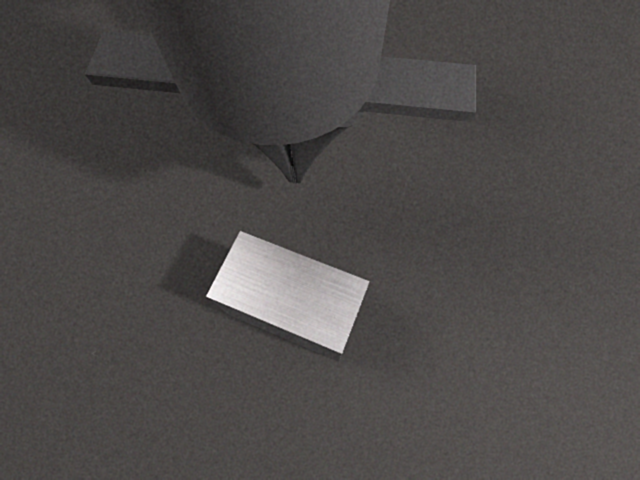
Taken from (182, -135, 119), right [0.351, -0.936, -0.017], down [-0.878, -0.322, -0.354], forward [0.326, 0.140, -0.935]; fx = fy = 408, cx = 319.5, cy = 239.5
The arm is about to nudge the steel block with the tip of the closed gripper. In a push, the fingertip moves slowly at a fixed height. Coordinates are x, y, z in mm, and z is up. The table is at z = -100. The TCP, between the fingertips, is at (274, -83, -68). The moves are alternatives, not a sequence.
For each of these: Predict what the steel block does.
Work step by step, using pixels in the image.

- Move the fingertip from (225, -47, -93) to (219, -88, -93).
Center of mass: (292, 300)
Path: (204, 257) to (268, 292)
The line of the push goes through the center of mass.
That leaves almost no lever to turn it.
Answer: It slides along with almost no turn.

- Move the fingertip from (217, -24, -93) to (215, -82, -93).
Center of mass: (292, 300)
Path: (160, 254) to (255, 293)
Looking along the push, its line passes 2 mm right of the center of mass.
That leaves almost no lever to turn it.
Answer: It slides along with almost no turn.

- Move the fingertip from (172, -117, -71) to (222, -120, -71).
Center of mass: (292, 300)
Path: (280, 402) to (327, 298)
Looking along the push, its line passes 16 mm right of the center of mass.
Pushing on the right turns it counterclockwise.
Answer: It slides, and turns counterclockwise by about 40° (seen from above).

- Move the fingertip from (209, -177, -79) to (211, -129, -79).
Center of mass: (292, 300)
Path: (433, 370) to (336, 328)
Looking along the push, its line passes 4 mm left of the center of mass.
That leaves almost no lever to turn it.
Answer: It slides along with almost no turn.

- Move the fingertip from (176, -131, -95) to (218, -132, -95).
Center of mass: (292, 300)
Path: (315, 403) to (346, 322)
Looking along the push, its line passes 28 mm right of the center of mass.
Pushing on the right turns it counterclockwise.
Answer: It slides, and turns counterclockwise by about 35° (seen from above).

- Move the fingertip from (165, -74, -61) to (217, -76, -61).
Center of mass: (292, 300)
Path: (177, 381) to (233, 270)
Looking along the push, its line passes 28 mm left of the center of mass.
Pushing on the left turns it clockwise.
Answer: It slides, and turns clockwise by about 25° (seen from above).
